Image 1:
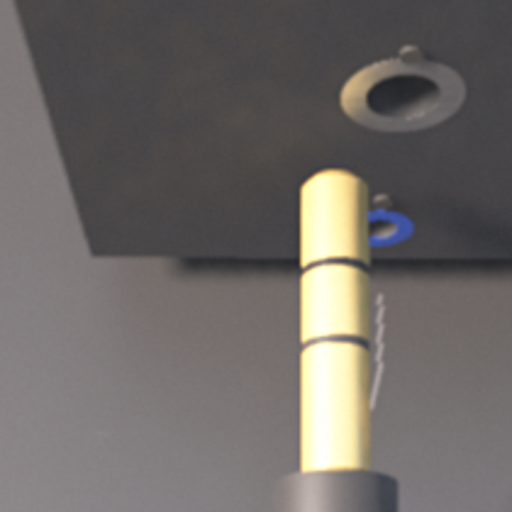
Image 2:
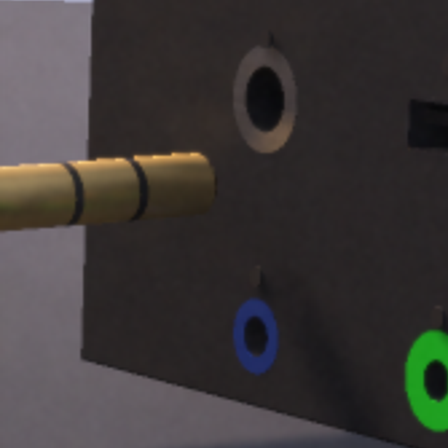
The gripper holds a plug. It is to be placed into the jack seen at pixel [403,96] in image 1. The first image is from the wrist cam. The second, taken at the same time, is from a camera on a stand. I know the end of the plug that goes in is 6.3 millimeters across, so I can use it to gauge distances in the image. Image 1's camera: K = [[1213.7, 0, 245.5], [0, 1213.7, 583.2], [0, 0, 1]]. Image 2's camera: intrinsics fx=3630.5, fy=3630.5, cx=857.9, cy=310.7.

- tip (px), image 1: (335, 181)
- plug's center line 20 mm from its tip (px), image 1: (335, 380)
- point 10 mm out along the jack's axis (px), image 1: (404, 199)
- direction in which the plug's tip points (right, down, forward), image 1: [0.01, -0.99, 0.16]
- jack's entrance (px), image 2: (265, 99)
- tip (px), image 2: (205, 183)
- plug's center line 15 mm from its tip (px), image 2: (79, 193)
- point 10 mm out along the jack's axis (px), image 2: (182, 100)
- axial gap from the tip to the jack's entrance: 3 mm
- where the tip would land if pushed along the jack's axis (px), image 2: (230, 182)
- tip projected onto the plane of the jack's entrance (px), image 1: (335, 152)
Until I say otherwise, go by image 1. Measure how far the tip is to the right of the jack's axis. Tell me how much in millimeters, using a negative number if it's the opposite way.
-6
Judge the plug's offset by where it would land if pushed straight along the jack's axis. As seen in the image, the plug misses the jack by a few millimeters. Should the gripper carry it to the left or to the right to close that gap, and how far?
To the right, 6 mm
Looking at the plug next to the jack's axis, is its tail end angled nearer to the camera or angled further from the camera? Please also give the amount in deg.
further, 2.1°
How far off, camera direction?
9 mm too far from the camera.
